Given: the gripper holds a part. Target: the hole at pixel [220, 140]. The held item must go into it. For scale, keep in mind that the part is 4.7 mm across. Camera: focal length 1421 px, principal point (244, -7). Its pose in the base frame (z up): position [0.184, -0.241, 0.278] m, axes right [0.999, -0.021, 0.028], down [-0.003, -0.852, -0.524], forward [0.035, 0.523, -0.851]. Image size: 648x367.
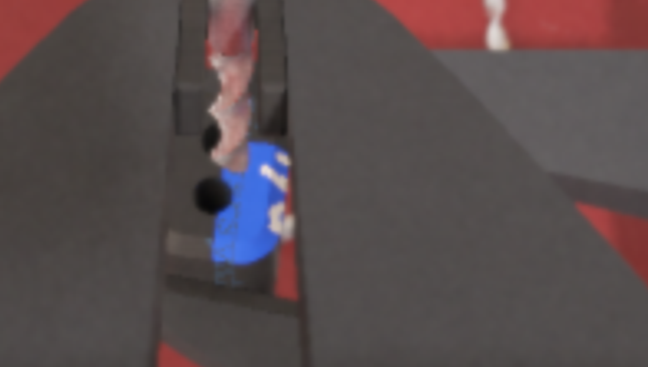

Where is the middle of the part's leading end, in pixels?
(230, 161)

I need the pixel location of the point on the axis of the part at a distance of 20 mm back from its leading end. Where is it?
(230, 84)

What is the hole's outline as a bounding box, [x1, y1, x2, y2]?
[200, 122, 240, 158]

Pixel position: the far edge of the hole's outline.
(220, 122)

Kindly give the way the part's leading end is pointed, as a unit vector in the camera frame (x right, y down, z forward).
[-0.01, 0.52, 0.85]

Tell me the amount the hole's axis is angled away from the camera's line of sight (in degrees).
25.8

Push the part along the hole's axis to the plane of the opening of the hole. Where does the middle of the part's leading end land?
(229, 192)

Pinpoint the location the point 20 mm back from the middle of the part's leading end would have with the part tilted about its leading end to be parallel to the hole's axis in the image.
(230, 84)

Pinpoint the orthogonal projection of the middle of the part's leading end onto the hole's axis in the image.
(220, 107)

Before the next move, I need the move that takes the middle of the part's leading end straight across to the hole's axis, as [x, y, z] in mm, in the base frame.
[-1.1, 7.3, 0.0]

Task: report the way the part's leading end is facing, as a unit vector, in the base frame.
[0.02, 0.00, -1.00]

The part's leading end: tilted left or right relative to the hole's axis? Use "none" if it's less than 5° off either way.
none

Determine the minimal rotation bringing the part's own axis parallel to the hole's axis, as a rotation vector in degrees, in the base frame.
[0, 0, 0]

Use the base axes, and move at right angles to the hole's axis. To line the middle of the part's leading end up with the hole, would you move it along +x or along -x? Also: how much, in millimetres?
1.1 mm -x

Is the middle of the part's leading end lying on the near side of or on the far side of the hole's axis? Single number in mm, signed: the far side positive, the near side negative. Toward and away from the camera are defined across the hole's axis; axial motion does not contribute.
-7.3

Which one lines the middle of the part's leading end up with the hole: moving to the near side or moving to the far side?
Far side

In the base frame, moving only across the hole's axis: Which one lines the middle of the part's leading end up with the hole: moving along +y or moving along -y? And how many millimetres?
7.3 mm +y
